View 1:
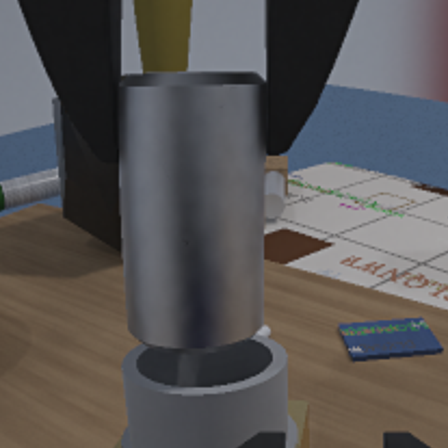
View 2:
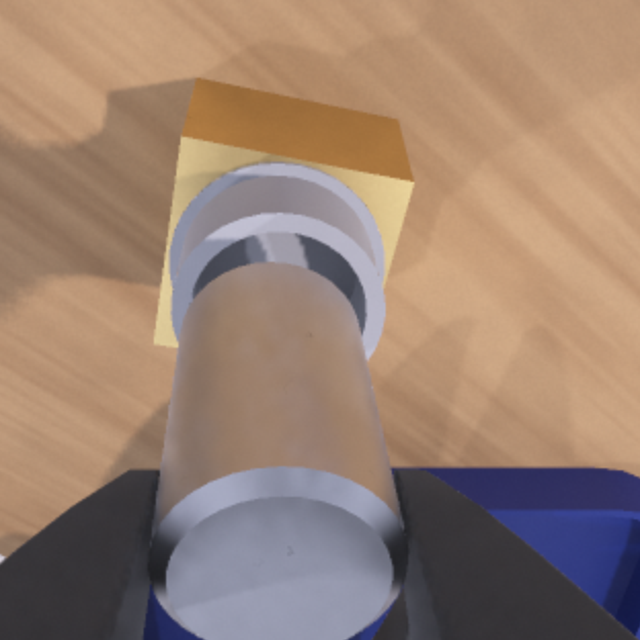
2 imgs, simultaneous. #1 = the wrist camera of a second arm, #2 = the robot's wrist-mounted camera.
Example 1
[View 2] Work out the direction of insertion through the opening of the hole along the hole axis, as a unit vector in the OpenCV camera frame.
[-0.04, -0.53, 0.85]
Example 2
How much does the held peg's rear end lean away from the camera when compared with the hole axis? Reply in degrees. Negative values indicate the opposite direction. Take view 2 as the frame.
1
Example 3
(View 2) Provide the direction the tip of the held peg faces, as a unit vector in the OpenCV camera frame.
[-0.06, -0.54, 0.84]
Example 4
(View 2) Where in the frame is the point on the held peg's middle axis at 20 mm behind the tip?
(273, 413)
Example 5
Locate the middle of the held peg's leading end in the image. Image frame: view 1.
(196, 331)
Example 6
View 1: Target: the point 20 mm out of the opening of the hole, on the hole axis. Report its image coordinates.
(199, 262)
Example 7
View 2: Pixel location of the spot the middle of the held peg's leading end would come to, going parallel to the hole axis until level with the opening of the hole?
(270, 319)
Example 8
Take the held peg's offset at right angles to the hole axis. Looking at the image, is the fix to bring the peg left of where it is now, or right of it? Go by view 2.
The fix is to bring it right.
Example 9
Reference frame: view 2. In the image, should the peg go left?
No
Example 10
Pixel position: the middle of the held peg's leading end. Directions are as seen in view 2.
(270, 337)
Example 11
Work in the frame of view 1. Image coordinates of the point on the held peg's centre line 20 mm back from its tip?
(193, 232)
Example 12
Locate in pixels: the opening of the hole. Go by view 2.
(278, 314)
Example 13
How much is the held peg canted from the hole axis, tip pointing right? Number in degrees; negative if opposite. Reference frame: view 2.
-1
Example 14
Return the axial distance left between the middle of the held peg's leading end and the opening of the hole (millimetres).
6 mm
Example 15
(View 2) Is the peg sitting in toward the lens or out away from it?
out
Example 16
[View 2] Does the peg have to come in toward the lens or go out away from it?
in
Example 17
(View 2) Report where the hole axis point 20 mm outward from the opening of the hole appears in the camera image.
(280, 381)
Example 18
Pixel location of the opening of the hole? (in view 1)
(204, 358)
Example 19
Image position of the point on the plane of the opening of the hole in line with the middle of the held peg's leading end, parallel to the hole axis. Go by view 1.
(197, 359)
